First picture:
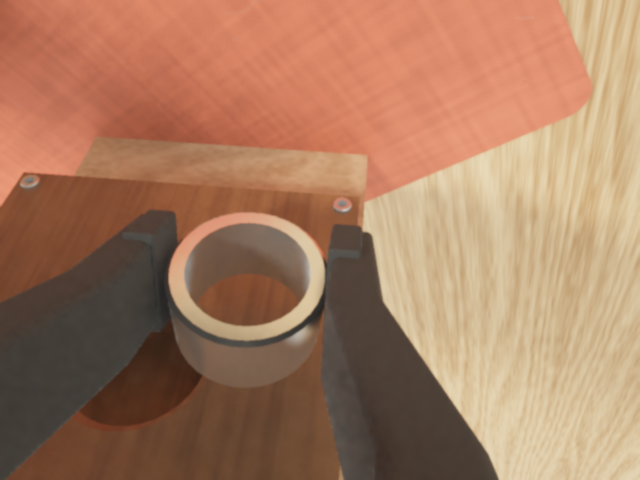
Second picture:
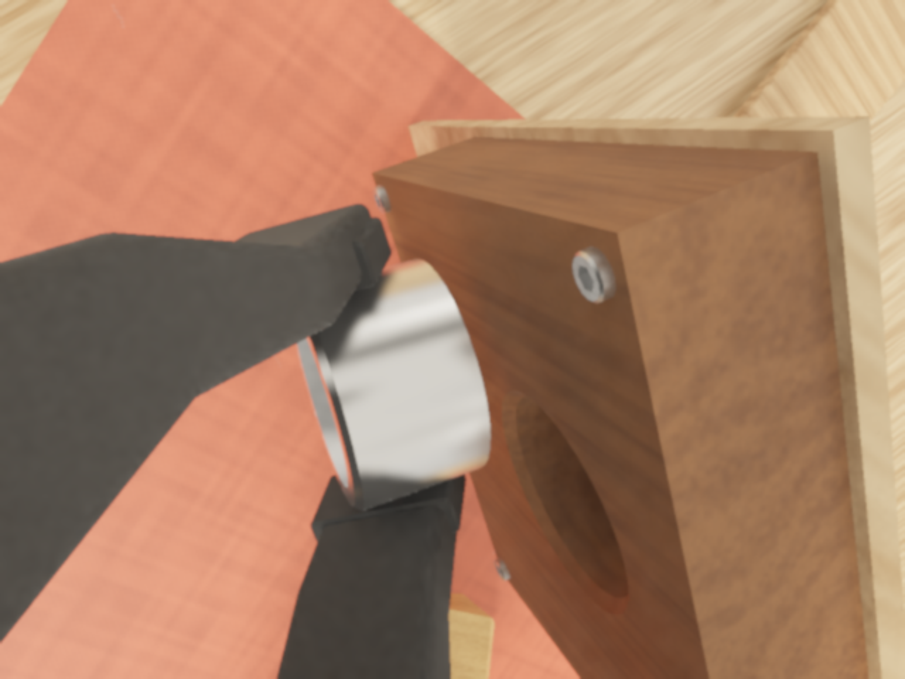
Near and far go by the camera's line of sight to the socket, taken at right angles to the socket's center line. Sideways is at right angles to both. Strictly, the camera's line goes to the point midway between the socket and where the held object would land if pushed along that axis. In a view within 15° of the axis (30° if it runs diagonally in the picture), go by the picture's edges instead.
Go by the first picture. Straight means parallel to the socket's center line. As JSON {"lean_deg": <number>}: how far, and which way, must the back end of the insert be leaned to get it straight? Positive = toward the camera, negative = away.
{"lean_deg": -4}

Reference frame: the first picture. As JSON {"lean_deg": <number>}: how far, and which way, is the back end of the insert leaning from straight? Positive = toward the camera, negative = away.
{"lean_deg": 4}

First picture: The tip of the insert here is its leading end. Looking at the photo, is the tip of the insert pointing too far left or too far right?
It's pointing too far left.

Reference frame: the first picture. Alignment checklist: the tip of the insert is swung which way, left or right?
left

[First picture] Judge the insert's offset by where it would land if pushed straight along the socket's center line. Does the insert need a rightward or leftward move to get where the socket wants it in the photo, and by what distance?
Leftward, 28.9 mm

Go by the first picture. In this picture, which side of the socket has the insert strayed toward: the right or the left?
It has strayed toward the right.
